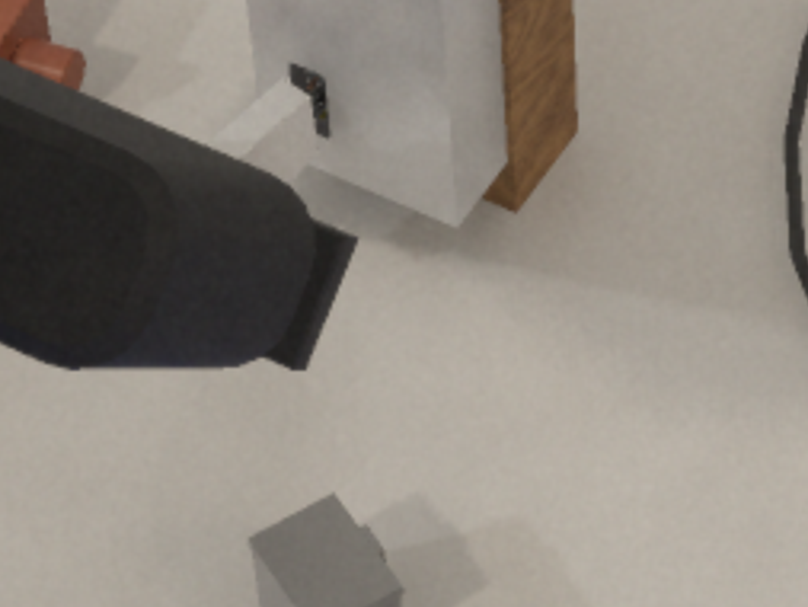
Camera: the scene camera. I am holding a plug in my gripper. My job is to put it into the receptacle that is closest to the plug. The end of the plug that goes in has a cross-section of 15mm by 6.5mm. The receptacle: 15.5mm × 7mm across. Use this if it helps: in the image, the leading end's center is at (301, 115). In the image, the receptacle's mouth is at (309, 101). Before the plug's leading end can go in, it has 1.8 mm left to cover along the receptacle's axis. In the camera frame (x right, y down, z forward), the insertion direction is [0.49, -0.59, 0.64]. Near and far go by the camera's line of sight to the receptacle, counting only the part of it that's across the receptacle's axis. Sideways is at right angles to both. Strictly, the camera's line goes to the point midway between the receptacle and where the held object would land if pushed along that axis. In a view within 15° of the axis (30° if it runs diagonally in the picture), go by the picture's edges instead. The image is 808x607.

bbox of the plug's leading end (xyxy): [282, 76, 321, 154]
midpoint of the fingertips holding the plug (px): (224, 190)
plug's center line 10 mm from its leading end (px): (258, 153)
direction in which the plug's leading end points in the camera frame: [0.64, -0.56, 0.53]
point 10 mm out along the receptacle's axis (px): (275, 141)
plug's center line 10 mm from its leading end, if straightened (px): (267, 156)
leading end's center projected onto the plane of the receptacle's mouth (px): (307, 108)
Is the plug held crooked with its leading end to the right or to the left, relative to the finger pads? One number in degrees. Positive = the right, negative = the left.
14
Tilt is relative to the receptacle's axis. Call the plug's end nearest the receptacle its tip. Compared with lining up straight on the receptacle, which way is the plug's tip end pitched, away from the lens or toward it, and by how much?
Toward the lens, 8°
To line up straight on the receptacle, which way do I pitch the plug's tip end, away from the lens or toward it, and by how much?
Away from the lens, 8°
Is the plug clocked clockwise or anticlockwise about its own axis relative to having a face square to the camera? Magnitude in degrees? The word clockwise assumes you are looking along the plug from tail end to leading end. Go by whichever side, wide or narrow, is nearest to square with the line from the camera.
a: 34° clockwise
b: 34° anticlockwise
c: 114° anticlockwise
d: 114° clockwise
b
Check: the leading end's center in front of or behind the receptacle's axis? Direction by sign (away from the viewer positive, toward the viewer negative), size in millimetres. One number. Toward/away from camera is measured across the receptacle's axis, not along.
2.0
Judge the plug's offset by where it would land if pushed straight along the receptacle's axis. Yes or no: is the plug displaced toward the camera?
No
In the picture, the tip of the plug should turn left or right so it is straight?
left
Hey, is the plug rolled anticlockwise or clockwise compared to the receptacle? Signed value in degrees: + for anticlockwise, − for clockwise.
1
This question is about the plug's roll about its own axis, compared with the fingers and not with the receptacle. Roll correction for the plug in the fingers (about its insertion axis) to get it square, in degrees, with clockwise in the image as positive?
6°
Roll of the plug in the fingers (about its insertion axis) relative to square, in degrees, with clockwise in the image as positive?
-6°
